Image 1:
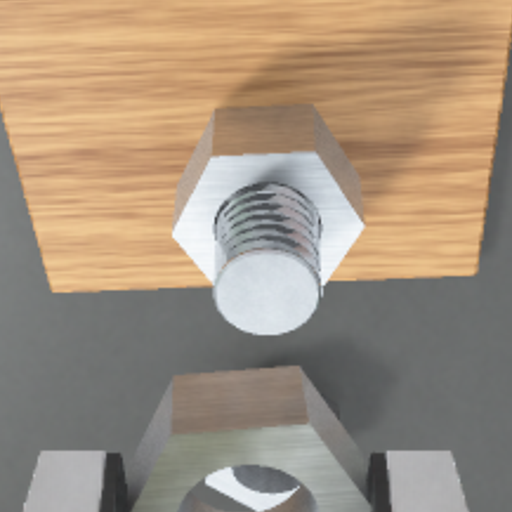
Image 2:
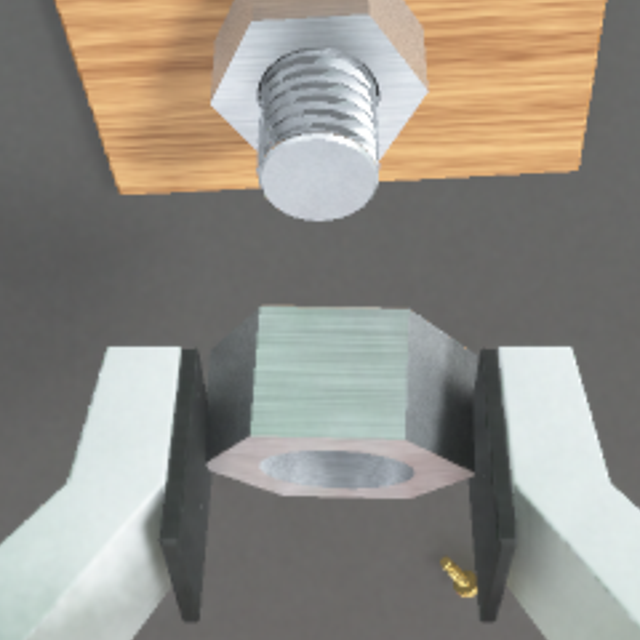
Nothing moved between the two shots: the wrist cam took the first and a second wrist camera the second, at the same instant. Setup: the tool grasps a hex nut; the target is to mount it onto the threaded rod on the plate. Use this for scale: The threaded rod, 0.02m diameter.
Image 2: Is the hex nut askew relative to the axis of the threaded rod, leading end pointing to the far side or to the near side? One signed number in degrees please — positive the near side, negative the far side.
+15
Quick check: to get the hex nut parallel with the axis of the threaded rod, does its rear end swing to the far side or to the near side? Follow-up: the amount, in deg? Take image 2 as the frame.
near side, 15°
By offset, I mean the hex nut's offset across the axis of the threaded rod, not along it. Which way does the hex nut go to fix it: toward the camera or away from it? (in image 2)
Away from the camera, 3.7 mm.
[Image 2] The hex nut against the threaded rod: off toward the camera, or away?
toward the camera
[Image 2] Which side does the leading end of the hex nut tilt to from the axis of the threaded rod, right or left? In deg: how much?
right, 3°
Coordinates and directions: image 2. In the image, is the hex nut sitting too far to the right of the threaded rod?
Yes
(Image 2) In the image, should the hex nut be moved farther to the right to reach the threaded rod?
No
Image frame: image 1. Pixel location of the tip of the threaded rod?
[267, 296]
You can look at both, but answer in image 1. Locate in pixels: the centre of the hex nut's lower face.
[243, 460]
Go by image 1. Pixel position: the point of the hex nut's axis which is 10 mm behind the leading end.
[246, 497]
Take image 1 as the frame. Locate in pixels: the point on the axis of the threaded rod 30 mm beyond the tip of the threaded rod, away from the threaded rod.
[266, 417]
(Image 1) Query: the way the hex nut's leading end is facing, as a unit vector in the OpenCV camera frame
[-0.04, -0.58, 0.82]
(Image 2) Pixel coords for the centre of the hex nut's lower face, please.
[343, 351]
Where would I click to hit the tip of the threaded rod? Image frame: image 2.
[318, 181]
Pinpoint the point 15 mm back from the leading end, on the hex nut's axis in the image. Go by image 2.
[337, 456]
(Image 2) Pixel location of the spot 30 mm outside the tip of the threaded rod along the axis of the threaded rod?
[318, 333]
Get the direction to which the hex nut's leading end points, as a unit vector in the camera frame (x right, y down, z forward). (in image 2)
[0.04, -0.95, 0.30]
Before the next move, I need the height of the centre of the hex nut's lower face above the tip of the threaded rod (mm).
35.8 mm
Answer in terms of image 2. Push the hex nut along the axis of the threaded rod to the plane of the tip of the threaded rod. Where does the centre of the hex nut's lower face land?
[340, 164]
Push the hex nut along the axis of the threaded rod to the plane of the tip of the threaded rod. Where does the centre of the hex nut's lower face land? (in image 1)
[247, 312]
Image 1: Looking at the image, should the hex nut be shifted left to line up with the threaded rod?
No
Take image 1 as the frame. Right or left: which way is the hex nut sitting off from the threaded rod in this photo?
left
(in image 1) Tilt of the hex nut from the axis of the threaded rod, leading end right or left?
left
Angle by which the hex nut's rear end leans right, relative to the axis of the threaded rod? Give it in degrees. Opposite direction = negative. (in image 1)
+3
